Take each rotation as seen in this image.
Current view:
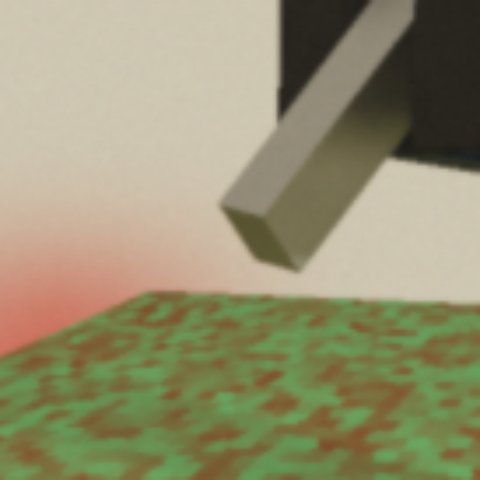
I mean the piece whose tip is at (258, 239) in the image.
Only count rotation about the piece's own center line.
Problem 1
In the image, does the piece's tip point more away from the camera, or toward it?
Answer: Toward

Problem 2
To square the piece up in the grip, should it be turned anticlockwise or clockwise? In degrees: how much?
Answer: Anticlockwise, 11 deg
